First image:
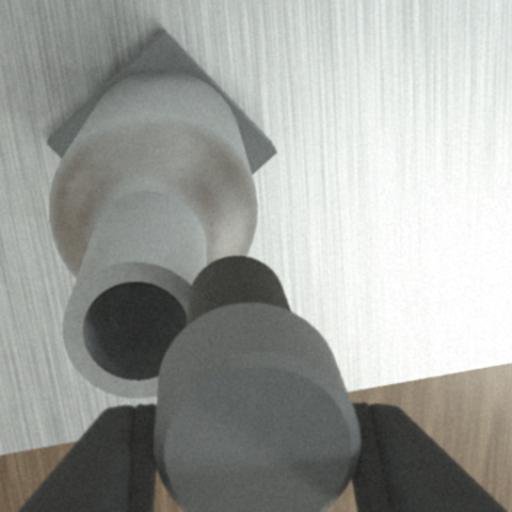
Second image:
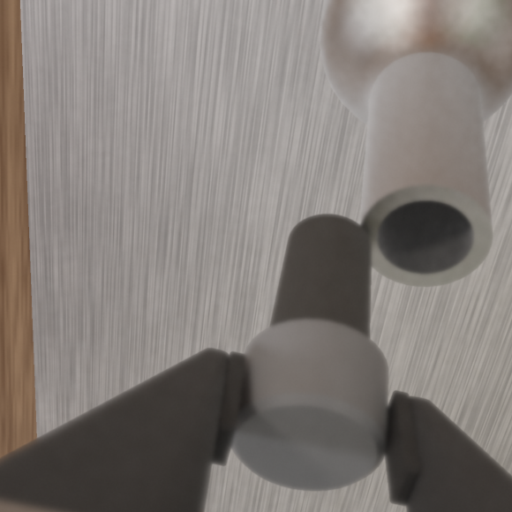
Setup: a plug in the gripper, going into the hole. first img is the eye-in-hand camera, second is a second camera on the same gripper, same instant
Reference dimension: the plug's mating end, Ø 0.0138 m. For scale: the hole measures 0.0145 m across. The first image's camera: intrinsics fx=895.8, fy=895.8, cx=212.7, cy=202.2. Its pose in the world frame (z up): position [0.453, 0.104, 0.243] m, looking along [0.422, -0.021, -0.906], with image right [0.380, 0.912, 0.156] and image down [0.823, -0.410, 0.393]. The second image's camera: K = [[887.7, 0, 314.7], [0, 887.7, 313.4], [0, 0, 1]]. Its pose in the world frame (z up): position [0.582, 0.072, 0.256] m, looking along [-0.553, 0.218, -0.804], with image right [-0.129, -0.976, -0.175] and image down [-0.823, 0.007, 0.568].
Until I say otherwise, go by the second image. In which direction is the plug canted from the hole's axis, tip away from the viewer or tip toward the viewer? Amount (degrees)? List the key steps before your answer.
Tip at (329,247)
30 mm back along its center line: (311,400)
If it were straight, that would be at (312,400)
The difference has a component of 0.3 px toward the viewer
At about 4.97 px/mm, that's 0.3 / 4.97 = 0.1 mm
Its rear end leans asin(0.1 / 30) = 0° that way
Answer: 0 degrees
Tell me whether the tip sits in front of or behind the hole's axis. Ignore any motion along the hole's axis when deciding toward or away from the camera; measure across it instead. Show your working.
The second image: tip at (329,247), hole at (425,238)
The first image: tip at (236,301), hole at (136,331)
Let g be the gap along the axis, d the offset away from the second image's camera, and s the offset to the right in the second image
s ≈ -14.3 mm
In the second image it looks 1.1 mm out along the axis: 0.65 g + 0.76 d + 0.06 s = 1.1
In the first image it looks -5.8 mm out along the axis: 0.4 g - 0.84 d + 0.37 s = -5.8
Solving: g = 1.5 mm, d = 1.3 mm
Answer: Behind
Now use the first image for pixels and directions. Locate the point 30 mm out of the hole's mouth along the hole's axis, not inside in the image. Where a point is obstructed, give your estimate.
(119,448)
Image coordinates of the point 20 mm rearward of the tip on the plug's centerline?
(246,367)
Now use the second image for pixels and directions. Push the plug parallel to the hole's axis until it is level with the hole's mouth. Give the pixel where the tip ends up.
(330,240)
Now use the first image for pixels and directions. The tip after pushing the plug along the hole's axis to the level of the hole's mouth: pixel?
(236,296)
